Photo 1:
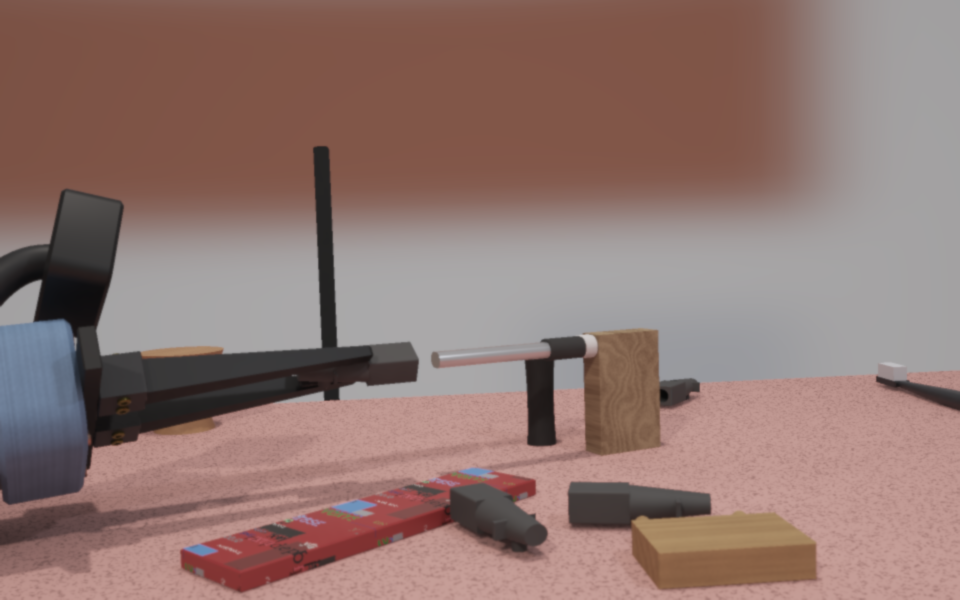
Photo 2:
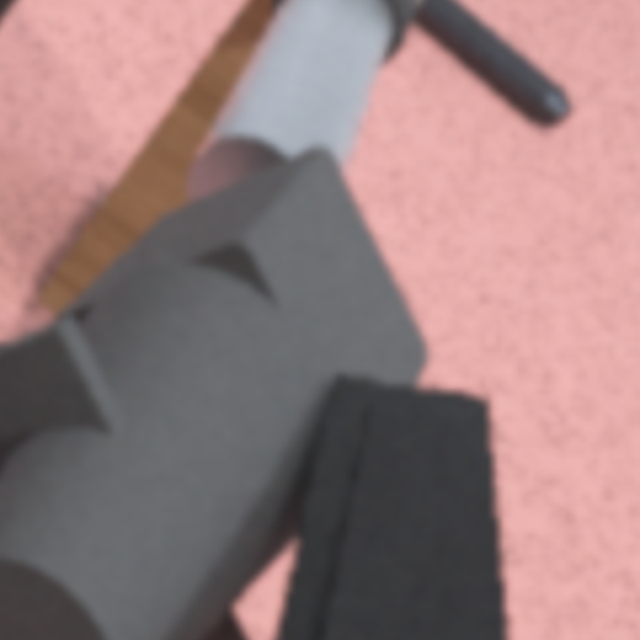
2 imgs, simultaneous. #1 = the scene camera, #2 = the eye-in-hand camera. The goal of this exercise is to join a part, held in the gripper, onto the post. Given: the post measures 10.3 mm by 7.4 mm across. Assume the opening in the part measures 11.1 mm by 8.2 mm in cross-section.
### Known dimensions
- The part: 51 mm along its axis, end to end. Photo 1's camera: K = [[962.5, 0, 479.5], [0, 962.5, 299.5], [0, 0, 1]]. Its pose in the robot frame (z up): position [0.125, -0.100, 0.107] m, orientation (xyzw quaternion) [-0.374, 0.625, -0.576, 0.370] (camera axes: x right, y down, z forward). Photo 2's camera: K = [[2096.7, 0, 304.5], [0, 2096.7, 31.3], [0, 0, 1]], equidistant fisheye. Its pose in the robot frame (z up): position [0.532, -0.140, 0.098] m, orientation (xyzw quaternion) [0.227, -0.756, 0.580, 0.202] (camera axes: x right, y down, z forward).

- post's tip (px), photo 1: (435, 360)
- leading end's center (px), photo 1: (413, 361)
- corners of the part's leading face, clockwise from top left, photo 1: (410, 340), (419, 359), (416, 382), (407, 363)
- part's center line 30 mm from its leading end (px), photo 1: (346, 367)
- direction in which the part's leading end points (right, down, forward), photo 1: [0.94, -0.06, 0.34]
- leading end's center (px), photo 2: (294, 288)
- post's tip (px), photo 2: (259, 200)
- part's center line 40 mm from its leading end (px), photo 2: (105, 548)
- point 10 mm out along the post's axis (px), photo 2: (238, 248)
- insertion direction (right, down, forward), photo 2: [0.11, -0.22, 0.97]
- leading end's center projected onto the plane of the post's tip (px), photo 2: (315, 225)
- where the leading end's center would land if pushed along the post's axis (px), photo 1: (439, 359)

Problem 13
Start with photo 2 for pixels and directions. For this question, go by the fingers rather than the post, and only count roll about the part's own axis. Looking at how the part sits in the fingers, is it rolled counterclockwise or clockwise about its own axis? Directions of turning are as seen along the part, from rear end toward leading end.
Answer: counterclockwise

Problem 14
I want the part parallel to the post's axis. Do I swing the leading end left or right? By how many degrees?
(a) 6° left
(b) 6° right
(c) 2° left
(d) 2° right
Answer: a

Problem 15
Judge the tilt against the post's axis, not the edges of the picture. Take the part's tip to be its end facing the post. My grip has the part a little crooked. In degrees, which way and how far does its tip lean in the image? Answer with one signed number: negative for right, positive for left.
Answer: -6°

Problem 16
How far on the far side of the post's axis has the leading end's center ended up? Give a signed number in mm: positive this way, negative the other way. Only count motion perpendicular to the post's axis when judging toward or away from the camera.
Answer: 0.3

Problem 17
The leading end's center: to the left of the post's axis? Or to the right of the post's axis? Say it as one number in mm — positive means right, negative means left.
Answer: 4.1

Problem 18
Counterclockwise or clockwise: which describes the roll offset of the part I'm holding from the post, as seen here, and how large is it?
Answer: Clockwise, 28°.
